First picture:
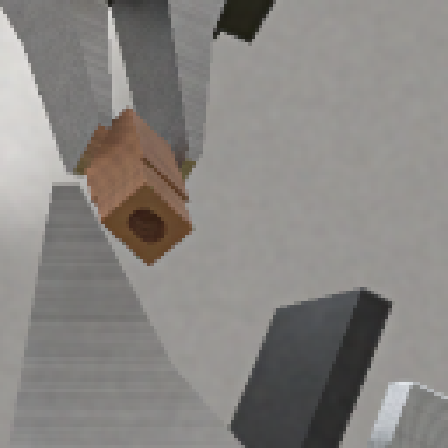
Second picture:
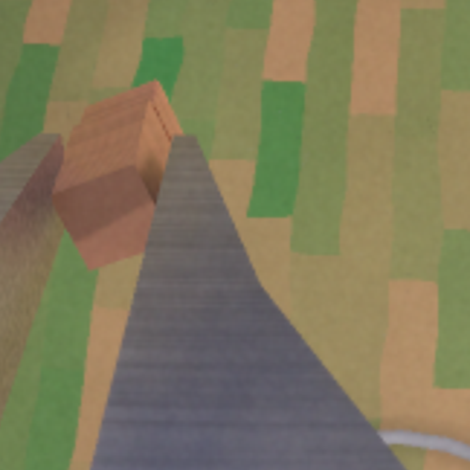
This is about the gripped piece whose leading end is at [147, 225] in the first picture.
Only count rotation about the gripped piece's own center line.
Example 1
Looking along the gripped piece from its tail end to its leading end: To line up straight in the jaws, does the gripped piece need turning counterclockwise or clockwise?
clockwise

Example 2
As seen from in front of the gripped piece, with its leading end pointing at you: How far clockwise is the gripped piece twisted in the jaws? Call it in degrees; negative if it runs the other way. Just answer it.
23

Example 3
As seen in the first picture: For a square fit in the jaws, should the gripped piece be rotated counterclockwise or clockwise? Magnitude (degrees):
23 degrees counterclockwise
